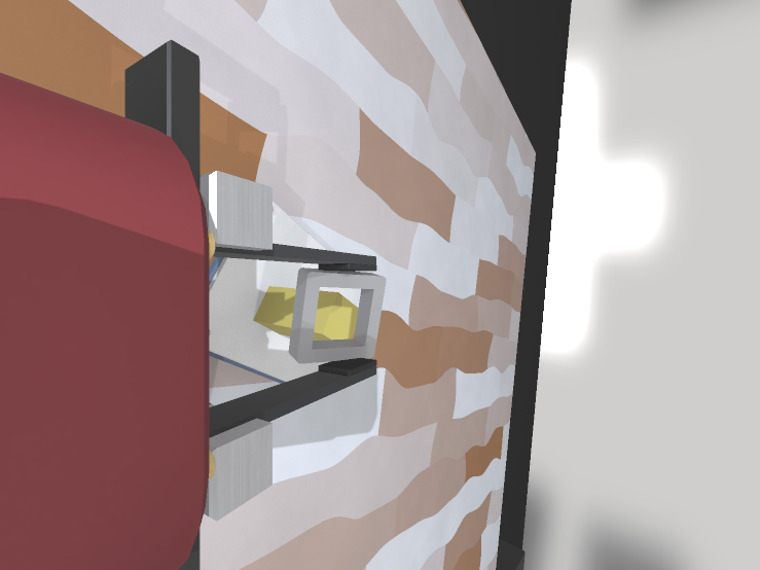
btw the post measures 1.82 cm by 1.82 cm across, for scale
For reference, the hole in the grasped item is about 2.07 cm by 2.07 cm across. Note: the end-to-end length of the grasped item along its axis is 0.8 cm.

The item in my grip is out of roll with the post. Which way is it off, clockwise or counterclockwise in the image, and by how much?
Counterclockwise, by 28°.
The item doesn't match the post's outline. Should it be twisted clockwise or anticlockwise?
clockwise
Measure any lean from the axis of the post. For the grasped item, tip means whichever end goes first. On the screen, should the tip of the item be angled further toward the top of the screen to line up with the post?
No
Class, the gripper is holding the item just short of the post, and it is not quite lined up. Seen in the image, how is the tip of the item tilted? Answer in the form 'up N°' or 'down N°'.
up 12°
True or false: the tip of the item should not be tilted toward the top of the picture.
True
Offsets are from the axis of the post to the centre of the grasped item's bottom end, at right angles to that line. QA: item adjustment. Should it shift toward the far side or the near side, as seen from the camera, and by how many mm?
Far side, 20 mm
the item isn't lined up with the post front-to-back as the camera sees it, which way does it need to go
back, away from the camera
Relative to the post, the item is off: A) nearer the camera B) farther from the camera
A
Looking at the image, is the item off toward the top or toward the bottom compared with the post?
It's off toward the top of the image.
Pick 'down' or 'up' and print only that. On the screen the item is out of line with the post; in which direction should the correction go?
down
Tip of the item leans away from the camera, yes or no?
Yes
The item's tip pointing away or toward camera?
away
